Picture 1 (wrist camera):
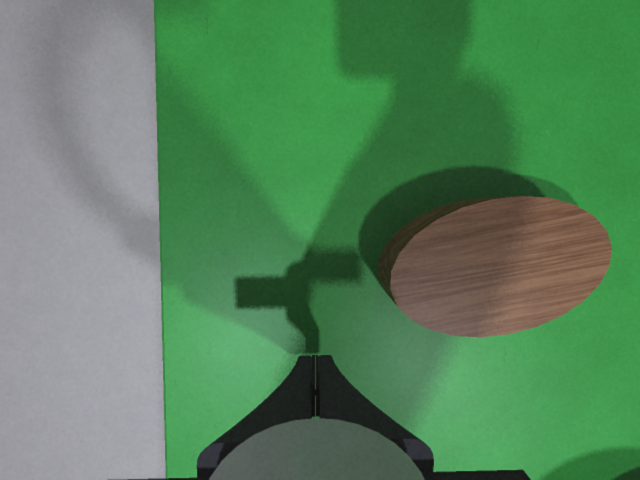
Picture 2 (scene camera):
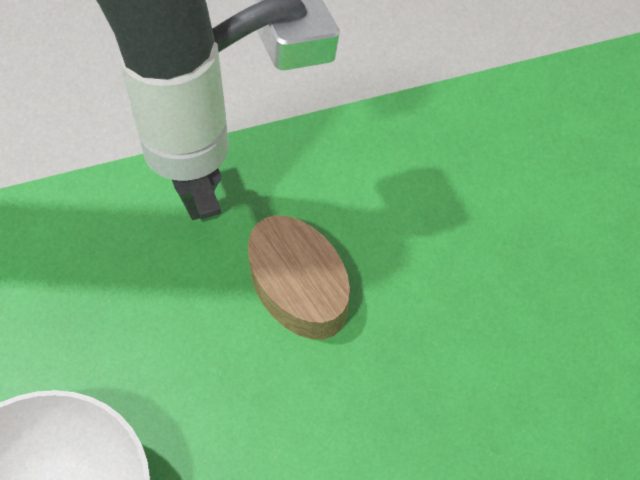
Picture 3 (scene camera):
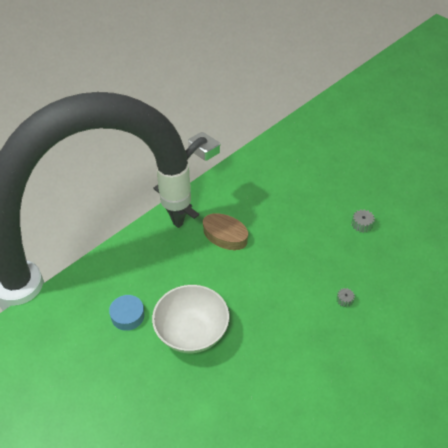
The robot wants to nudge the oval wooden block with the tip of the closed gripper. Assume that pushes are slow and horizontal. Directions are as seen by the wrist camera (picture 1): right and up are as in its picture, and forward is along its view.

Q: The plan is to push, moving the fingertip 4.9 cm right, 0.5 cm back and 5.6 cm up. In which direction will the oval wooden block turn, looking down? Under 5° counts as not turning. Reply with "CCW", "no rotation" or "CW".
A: CW
